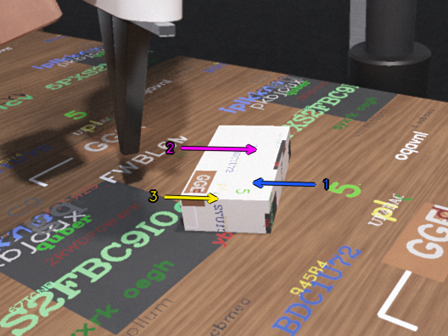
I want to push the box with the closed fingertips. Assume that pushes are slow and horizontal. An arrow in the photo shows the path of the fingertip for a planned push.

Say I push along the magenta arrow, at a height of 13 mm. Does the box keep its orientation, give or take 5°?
No
